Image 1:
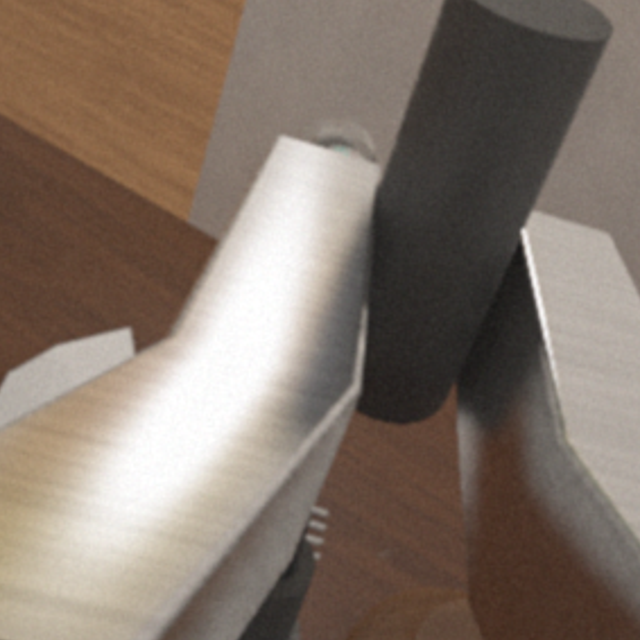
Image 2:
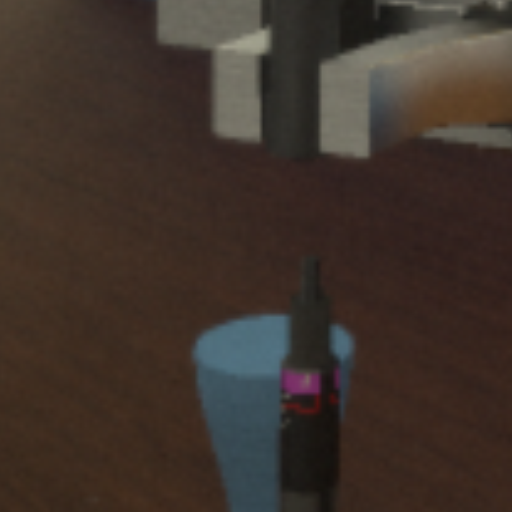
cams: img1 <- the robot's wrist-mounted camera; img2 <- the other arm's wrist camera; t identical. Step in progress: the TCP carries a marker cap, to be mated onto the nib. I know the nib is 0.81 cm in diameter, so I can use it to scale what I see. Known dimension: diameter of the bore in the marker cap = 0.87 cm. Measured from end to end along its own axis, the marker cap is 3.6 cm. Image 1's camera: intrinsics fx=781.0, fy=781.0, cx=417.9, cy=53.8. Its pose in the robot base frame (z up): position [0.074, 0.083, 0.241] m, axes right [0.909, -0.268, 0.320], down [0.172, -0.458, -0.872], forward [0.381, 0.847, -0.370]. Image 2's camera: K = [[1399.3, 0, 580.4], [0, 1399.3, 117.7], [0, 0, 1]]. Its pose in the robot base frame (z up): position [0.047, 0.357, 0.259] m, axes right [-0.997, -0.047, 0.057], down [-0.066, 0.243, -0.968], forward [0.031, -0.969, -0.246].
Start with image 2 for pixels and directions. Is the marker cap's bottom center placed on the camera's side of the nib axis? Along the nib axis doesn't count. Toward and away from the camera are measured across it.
No

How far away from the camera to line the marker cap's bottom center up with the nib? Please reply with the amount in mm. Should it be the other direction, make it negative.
-1.1

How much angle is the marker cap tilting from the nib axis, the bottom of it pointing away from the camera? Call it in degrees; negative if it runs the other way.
-1

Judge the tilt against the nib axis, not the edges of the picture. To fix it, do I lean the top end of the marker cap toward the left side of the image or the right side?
Left side

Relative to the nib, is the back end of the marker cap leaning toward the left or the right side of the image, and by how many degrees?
Toward the right side, 2 degrees
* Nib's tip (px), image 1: (299,508)
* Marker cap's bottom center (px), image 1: (386,368)
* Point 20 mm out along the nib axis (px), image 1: (361,355)
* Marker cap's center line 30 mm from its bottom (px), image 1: (505,69)
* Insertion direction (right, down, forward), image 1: [-0.32, 0.87, 0.37]
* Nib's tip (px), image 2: (311,258)
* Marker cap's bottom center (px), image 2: (299,150)
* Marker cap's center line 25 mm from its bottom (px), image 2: (305,6)
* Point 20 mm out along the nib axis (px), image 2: (312,147)
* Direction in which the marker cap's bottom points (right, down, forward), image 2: [-0.09, 0.97, 0.23]
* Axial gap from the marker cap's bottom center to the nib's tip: 19.1 mm
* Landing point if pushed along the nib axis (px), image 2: (298,256)
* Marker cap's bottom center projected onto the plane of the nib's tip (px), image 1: (325,513)

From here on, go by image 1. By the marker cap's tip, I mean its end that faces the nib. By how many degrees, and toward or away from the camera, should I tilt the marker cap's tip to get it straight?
2 degrees, toward the camera.

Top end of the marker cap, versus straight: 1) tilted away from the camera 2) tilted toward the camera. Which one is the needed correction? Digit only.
1

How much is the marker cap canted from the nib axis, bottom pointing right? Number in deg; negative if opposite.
+1

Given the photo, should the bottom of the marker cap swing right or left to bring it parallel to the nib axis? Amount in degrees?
Left, 1°
